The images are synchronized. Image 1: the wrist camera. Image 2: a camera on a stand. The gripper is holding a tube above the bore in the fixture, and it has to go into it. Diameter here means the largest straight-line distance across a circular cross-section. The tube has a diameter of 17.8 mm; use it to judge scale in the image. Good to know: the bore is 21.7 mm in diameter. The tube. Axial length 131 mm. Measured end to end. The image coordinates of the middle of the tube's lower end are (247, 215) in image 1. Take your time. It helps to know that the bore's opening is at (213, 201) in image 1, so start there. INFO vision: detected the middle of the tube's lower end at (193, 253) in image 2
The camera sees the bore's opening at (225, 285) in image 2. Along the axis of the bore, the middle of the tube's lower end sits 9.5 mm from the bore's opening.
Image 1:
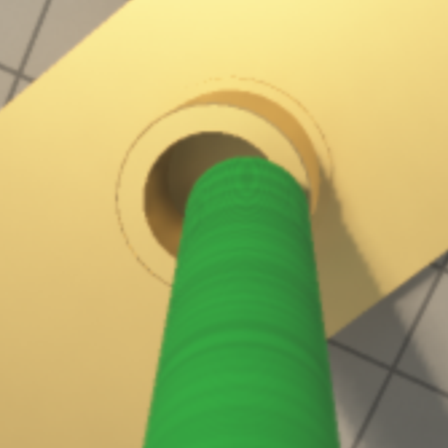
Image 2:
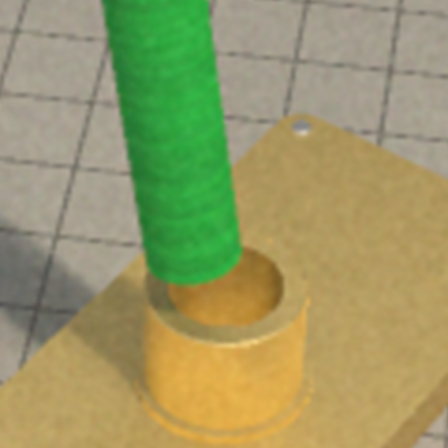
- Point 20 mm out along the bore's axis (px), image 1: (193, 227)
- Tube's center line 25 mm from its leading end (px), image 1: (245, 278)
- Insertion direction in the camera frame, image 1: [0.09, -0.18, 0.98]
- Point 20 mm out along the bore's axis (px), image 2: (228, 207)
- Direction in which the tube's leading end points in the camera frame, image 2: [0.13, 0.76, 0.64]
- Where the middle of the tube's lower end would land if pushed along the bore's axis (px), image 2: (192, 290)
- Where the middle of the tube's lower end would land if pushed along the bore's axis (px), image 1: (254, 204)
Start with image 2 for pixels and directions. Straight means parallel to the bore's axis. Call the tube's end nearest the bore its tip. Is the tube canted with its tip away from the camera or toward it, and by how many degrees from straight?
Tip toward the camera, 5.6°
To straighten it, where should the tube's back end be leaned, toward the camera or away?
It should be leaned toward the camera.
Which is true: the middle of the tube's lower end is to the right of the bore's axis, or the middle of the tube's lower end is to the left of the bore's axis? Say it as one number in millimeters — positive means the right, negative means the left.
-6
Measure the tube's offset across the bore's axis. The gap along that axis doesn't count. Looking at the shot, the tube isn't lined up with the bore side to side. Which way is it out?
Left
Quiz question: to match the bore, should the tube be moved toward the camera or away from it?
Away from it
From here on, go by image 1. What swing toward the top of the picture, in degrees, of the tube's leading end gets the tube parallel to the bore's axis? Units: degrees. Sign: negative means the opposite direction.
-7.5
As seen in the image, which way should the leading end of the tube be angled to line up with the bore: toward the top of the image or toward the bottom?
bottom
